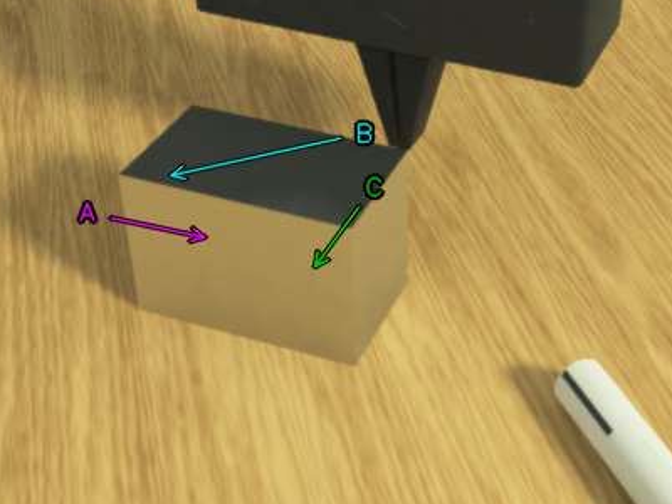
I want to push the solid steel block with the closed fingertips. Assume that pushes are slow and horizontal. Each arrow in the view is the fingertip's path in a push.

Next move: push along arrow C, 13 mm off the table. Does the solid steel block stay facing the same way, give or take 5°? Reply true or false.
false
